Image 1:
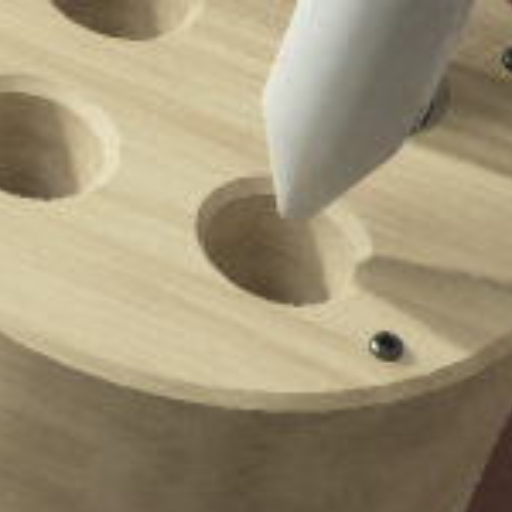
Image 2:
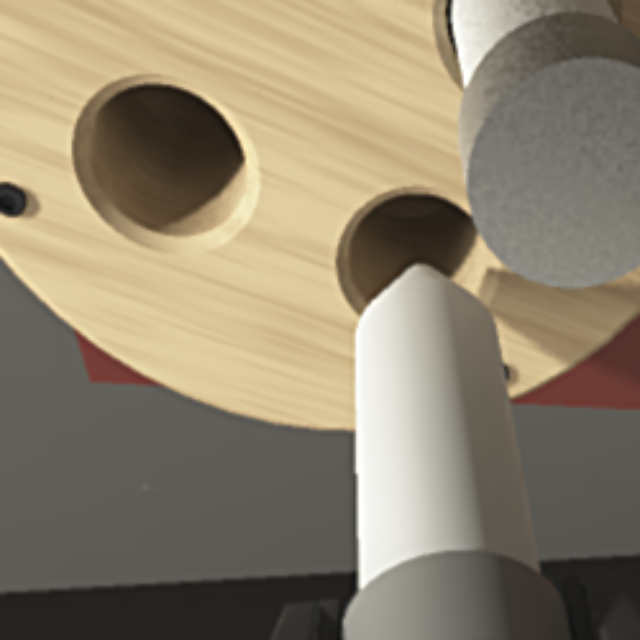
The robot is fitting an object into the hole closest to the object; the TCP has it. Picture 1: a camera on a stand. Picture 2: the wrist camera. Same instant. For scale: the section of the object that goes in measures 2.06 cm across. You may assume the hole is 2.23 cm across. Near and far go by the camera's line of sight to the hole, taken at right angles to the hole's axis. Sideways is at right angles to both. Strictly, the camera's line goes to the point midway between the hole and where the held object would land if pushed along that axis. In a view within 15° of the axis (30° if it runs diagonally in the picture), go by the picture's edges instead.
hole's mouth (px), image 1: (284, 240)
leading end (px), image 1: (295, 209)
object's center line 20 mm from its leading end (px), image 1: (337, 107)
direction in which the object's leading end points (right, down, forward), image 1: [-0.11, 0.59, 0.80]
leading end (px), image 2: (421, 279)
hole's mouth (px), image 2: (419, 267)
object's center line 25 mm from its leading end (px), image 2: (430, 370)
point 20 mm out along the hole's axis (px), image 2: (425, 335)
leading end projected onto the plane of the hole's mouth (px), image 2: (419, 262)
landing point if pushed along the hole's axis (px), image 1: (284, 236)
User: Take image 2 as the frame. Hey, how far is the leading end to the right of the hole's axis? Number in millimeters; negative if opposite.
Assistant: 0.1
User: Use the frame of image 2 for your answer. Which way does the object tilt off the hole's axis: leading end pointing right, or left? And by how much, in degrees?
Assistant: 0°
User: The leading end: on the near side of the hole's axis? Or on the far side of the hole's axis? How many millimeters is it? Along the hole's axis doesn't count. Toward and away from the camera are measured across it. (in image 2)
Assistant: 0.8 mm to the near side
